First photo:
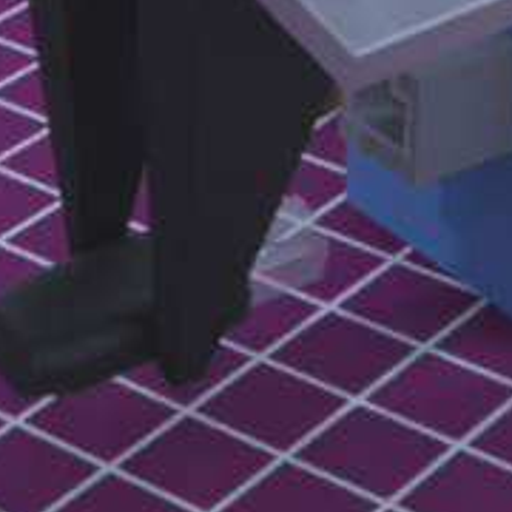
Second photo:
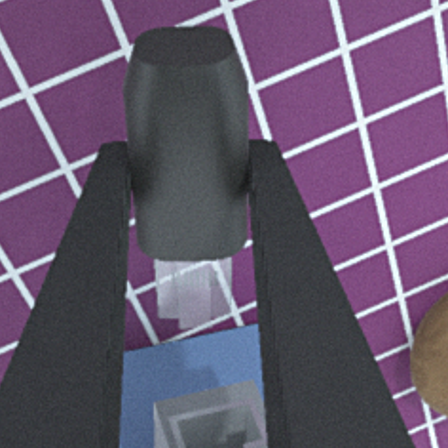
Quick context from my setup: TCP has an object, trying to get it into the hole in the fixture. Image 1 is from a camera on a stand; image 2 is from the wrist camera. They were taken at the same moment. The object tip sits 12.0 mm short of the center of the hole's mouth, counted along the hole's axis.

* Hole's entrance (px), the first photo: [377, 108]
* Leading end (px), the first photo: [301, 233]
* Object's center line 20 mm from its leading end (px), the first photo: [185, 280]
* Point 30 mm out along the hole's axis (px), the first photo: [196, 170]
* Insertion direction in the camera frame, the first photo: [0.86, -0.26, 0.45]
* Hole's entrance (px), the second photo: [219, 430]
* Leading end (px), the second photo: [195, 303]
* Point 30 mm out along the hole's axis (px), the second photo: [225, 295]
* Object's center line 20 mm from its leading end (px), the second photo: [191, 210]
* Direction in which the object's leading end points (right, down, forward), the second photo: [0.03, 0.77, 0.64]
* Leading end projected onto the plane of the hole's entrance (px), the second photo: [194, 353]
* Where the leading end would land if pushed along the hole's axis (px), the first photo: [371, 208]

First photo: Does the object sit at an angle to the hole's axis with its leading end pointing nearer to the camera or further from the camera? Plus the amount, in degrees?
2° further

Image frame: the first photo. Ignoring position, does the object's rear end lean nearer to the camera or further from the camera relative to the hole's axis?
Nearer

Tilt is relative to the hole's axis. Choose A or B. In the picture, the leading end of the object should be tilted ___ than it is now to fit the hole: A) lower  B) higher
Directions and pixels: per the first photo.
A

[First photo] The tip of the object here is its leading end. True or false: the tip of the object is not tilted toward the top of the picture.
False

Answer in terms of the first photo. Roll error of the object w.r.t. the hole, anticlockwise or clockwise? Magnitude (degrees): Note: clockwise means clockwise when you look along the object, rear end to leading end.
16° clockwise

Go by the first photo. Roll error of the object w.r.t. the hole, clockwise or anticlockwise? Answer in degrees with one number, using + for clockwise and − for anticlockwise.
16

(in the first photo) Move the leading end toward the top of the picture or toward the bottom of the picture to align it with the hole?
Up

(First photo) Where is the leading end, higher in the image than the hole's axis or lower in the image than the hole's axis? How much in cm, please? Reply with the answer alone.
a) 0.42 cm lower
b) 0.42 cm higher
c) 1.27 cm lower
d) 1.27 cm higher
c

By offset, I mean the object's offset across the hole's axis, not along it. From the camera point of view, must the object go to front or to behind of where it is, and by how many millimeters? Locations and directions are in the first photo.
To front, 10.2 mm

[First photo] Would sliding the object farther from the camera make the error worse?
Yes
